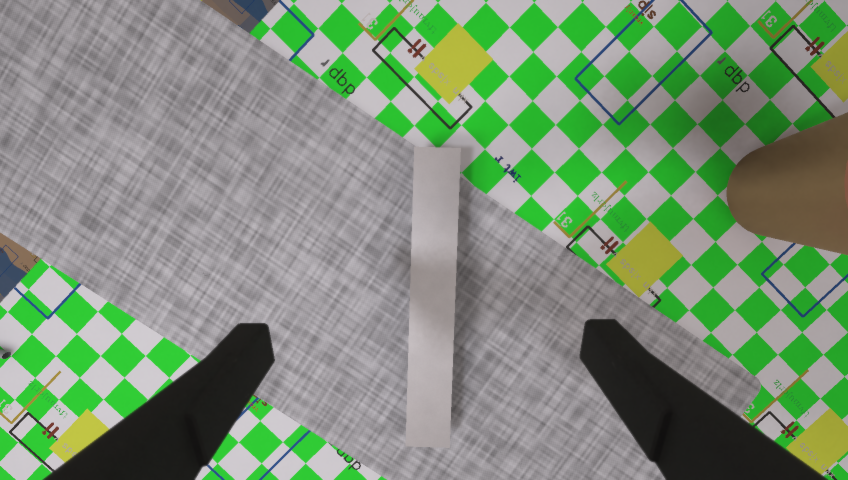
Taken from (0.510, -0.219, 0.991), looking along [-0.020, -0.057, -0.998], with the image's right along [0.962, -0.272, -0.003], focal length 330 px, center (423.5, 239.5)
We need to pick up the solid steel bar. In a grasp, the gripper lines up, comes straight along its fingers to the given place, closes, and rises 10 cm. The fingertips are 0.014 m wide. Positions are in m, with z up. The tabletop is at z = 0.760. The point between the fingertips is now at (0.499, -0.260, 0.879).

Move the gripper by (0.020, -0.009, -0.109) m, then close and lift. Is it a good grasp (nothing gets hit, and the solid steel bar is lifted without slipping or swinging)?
Yes

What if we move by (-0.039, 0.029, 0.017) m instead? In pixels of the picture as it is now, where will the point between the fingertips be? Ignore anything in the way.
(272, 303)

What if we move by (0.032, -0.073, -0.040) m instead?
(532, 437)
